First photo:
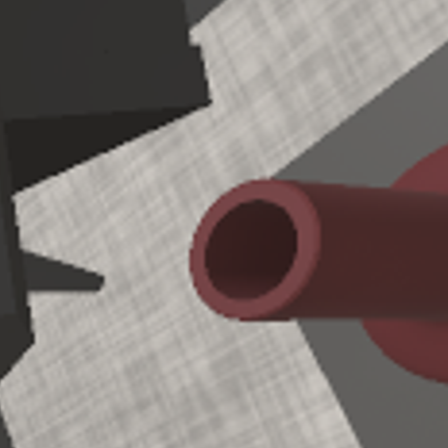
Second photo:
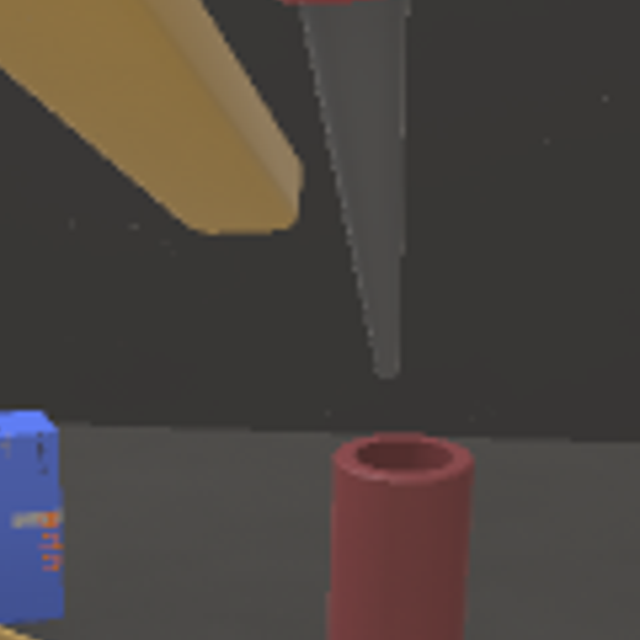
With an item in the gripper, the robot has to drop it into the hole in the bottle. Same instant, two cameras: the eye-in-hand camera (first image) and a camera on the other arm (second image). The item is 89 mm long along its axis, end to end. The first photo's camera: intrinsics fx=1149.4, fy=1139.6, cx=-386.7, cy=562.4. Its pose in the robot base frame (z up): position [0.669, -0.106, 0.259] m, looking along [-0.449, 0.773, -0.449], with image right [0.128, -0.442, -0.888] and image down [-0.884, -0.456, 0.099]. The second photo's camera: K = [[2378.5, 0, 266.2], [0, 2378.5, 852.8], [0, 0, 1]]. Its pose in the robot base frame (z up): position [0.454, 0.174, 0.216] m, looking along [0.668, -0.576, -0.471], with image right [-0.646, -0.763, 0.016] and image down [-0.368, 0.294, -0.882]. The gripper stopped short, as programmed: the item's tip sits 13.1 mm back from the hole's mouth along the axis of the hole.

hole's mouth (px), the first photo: [249, 250]
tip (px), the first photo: [97, 282]
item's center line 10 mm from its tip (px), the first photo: [35, 273]
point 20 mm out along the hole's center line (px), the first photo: [136, 246]
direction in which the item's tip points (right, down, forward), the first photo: [0.92, 0.02, 0.39]
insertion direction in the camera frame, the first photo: [0.89, -0.10, 0.45]
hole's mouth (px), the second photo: [404, 455]
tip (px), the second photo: [388, 375]
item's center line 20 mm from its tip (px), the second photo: [371, 197]
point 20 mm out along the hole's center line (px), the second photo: [411, 288]
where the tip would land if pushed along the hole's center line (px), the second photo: [383, 486]
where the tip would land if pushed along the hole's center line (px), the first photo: [167, 284]

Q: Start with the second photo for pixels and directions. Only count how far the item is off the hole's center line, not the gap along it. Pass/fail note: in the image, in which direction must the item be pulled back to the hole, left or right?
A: Right

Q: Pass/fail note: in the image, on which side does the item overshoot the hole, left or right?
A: Left

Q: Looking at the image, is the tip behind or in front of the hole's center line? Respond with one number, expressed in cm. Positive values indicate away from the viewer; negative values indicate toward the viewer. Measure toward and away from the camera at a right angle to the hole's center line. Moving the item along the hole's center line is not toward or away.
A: -1.1

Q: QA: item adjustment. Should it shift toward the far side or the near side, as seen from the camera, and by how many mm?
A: Far side, 11 mm

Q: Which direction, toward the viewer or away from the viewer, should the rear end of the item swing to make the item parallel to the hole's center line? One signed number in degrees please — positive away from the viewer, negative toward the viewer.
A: +1

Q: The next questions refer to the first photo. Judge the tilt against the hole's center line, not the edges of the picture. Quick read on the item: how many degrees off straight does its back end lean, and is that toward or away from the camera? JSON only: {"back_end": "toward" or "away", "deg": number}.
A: {"back_end": "away", "deg": 5}
